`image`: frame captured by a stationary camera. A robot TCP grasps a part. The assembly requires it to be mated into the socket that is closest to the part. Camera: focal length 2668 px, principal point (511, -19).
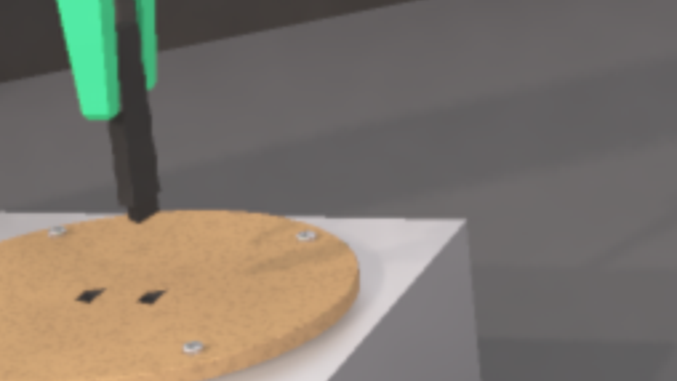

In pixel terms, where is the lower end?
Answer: (142, 217)

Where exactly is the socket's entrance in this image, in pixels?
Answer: (150, 297)

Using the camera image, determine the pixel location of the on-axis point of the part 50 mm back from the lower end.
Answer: (117, 27)

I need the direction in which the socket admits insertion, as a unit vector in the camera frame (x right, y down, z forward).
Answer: [0.08, 0.97, 0.24]

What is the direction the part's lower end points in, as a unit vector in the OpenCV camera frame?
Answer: [0.09, 0.96, 0.25]

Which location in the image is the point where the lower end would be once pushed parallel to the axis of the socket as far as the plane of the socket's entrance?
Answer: (151, 293)

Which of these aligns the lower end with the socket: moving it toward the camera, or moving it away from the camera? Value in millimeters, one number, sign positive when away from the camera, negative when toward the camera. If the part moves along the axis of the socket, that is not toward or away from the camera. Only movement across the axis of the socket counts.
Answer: -3

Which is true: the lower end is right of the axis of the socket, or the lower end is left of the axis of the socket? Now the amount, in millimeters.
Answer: 0 mm

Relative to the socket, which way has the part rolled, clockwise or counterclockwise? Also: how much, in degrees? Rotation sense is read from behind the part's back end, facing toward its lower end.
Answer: Unclear from this view: somewhere between 36 degrees clockwise and 3 degrees clockwise. I'd look again from closer, or from another side.

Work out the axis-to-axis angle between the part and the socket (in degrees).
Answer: 1 degree
